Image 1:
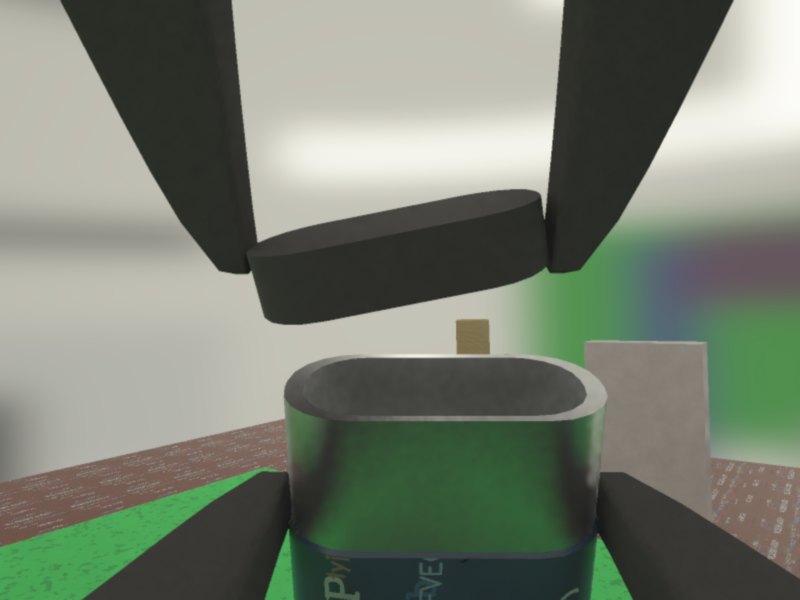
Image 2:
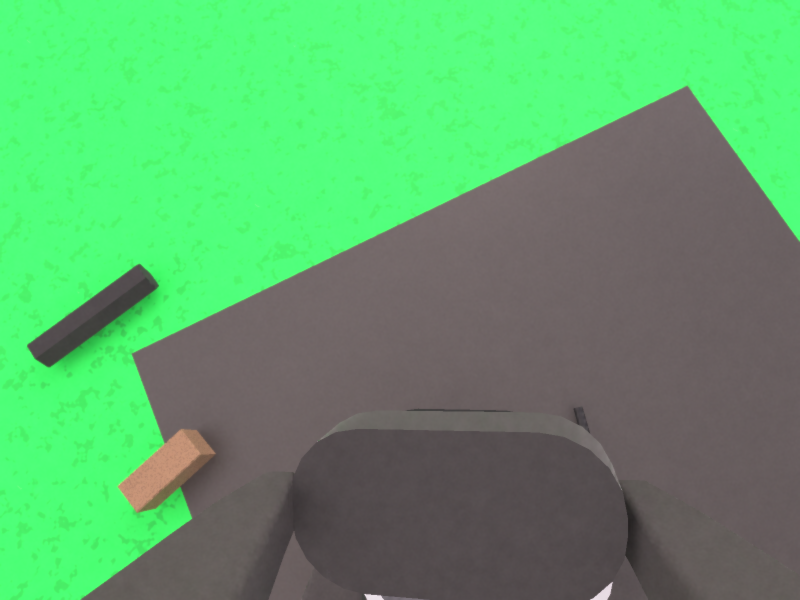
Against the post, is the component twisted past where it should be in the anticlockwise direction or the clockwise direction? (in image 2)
anticlockwise

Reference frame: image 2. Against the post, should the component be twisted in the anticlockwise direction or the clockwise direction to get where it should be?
clockwise

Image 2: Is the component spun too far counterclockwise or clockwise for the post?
Counterclockwise

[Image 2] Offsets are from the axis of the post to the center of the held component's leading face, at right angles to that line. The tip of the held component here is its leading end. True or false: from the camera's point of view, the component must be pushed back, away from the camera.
True

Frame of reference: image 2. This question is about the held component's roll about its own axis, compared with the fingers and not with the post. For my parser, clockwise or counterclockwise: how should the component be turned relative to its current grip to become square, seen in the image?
clockwise

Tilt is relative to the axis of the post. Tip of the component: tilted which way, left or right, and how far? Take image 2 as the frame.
10° to the right

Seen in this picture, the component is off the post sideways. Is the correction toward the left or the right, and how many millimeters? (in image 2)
Toward the right, 2.4 mm

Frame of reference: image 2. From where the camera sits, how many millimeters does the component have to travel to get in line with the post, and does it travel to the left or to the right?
2.4 mm, to the right

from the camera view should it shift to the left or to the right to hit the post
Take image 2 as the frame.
to the right
